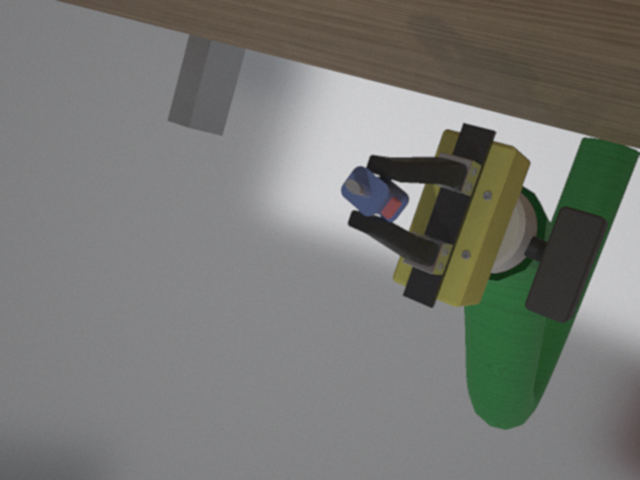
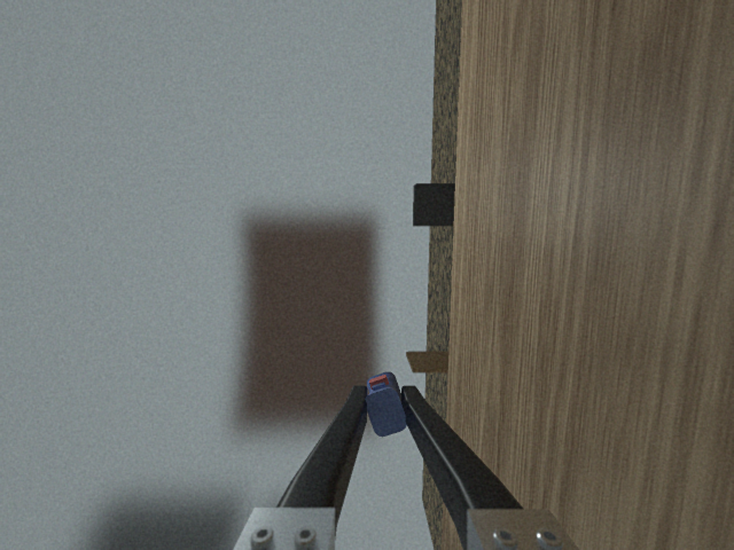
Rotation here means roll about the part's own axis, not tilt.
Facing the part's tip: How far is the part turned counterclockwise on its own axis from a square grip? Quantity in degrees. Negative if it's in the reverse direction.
-19
